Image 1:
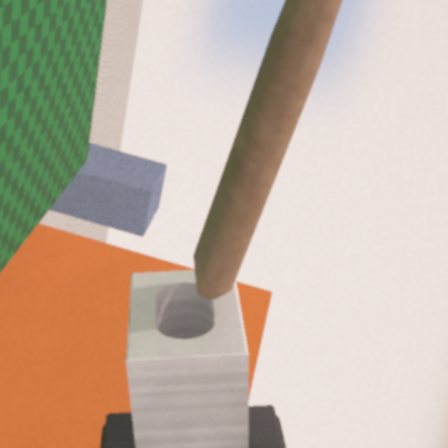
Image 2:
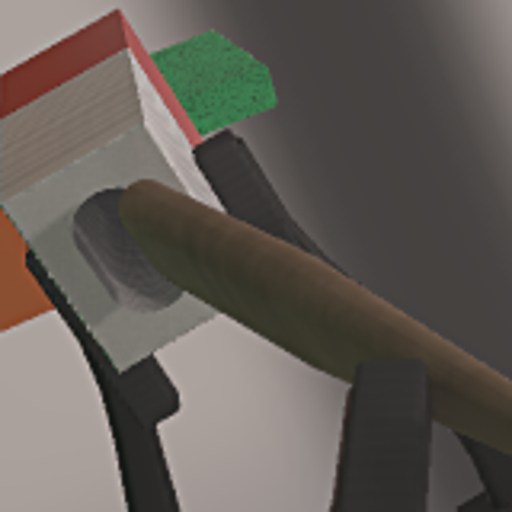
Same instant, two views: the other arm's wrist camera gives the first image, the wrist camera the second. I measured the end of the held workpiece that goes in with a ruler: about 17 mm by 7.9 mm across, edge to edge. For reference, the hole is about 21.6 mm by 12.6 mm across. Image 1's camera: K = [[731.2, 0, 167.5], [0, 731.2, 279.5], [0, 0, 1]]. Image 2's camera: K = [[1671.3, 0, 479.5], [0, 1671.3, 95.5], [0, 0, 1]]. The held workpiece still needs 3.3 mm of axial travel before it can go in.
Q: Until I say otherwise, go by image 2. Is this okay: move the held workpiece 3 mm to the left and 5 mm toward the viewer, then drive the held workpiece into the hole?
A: Not yet. That move goes the wrong way. Swing the held workpiece's tail end 18° to the left and 8° away from the viewer, pivoting on its leading end. Move the held workpiece 3 mm to the left and 5 mm away from the viewer. Then guide it straight in.
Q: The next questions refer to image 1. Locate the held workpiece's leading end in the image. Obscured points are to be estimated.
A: (206, 286)
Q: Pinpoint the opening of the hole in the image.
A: (184, 309)
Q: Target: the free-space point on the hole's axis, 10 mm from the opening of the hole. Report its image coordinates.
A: (182, 268)
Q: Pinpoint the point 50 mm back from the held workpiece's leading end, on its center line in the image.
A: (290, 60)
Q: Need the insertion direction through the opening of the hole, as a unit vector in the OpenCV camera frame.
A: [0.06, 0.85, 0.52]
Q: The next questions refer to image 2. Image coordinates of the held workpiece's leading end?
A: (151, 224)
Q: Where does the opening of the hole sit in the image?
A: (131, 251)
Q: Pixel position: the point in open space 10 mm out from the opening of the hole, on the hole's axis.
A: (136, 280)
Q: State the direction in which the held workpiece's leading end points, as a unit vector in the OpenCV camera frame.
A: [-0.53, -0.13, 0.84]
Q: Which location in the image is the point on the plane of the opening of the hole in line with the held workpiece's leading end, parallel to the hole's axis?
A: (149, 216)
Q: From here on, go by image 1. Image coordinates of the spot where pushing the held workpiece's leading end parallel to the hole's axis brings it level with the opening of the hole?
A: (207, 299)
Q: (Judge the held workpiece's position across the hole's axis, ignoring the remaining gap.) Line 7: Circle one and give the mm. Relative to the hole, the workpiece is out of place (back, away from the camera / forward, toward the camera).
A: Back, away from the camera, 4 mm
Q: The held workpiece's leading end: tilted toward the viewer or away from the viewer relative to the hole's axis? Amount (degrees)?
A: Toward, 1°
